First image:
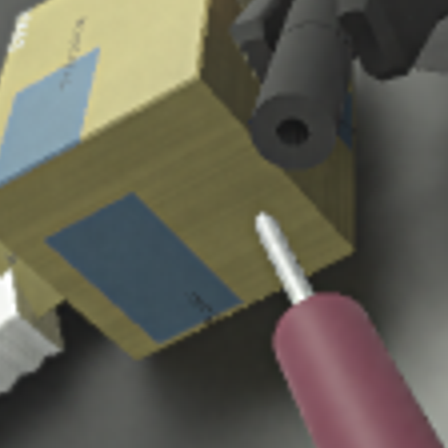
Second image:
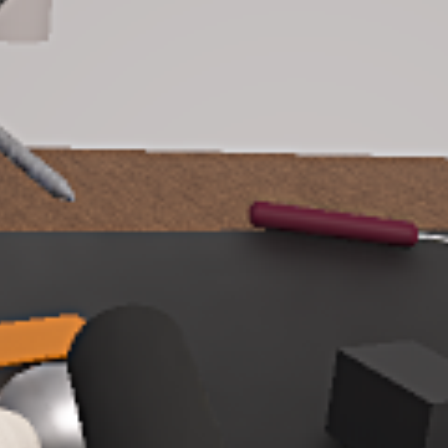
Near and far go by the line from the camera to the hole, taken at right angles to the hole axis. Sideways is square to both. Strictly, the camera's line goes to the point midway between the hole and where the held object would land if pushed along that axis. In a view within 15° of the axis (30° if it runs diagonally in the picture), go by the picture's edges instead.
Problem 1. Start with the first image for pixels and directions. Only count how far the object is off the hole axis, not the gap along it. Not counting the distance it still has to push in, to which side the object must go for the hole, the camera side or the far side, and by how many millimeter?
To the far side, 2.7 mm.
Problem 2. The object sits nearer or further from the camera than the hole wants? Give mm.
Nearer, 2.7 mm.
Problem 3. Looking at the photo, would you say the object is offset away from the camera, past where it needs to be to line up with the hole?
No
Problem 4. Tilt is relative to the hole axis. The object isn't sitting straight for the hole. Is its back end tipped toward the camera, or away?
Toward
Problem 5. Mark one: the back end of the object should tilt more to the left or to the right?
left
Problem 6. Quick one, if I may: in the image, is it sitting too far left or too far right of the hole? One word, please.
left
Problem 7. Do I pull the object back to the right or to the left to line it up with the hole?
right
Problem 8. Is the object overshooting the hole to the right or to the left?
left
